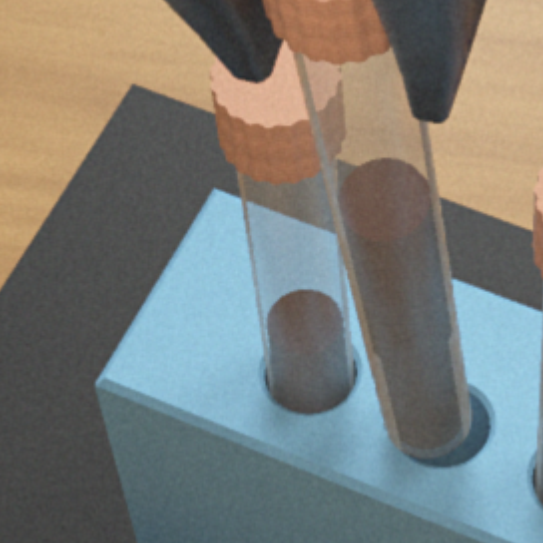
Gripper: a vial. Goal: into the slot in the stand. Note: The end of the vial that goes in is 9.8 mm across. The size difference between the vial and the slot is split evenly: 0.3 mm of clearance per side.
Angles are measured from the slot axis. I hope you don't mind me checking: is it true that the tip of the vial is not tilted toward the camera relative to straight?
Yes
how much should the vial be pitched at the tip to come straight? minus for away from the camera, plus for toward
+8°
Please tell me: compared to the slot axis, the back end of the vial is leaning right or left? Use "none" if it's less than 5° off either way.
none
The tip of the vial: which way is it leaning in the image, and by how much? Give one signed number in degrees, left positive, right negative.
-3°
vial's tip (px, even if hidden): [428, 420]
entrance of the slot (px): [443, 423]
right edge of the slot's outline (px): [490, 421]
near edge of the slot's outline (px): [444, 464]
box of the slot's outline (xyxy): [396, 382, 490, 464]
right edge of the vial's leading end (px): [468, 418]
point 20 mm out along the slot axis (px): [441, 327]
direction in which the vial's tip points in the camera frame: [0.10, 0.35, 0.93]
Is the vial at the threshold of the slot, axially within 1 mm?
yes
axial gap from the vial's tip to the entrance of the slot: 0.8 mm
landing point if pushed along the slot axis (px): [428, 423]
